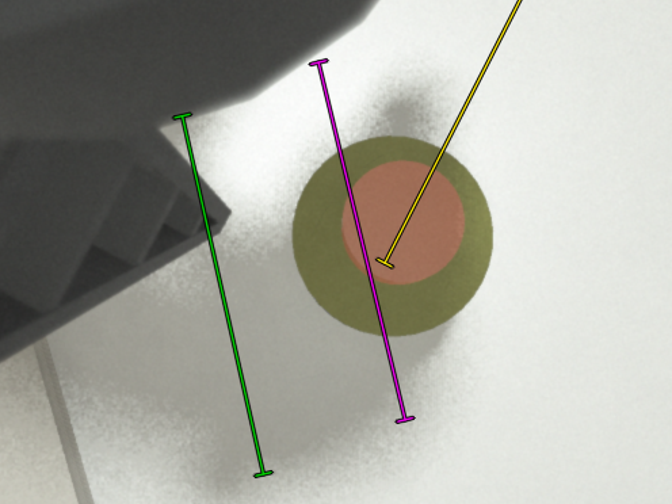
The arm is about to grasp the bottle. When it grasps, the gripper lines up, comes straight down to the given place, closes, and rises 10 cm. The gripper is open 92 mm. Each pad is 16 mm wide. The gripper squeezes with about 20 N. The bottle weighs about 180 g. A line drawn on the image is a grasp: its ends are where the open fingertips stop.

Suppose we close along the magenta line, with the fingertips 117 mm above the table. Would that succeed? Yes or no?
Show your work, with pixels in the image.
Open fingertips: (318, 62) and (405, 419)
Way in: clear.
The fingers overlap it by 21 mm from their tips.
Width at the pads: 27 mm
Once gripped, the pads press on it about 5° from head-on.
Weight: about 180 g
Center of mass: (385, 245), 8 mm horizontally from the middle of where it's gripped
The pads can hold that.
Answer: Yes
